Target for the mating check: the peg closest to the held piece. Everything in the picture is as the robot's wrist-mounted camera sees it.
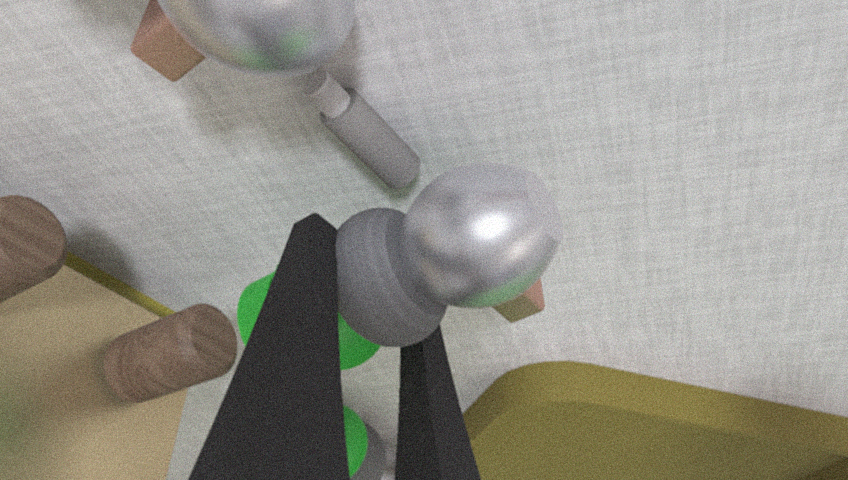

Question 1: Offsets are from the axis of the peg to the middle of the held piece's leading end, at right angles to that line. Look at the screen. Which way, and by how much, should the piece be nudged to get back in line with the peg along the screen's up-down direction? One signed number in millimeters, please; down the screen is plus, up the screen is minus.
-2.5 mm
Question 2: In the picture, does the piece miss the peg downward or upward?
It misses downward in the picture.
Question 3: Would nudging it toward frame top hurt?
No
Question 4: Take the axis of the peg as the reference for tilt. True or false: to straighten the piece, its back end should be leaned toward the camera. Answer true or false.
true
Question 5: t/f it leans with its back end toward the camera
false
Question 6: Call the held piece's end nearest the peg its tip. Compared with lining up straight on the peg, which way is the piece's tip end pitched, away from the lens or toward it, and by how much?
Toward the lens, 3°
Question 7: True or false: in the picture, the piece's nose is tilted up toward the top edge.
False
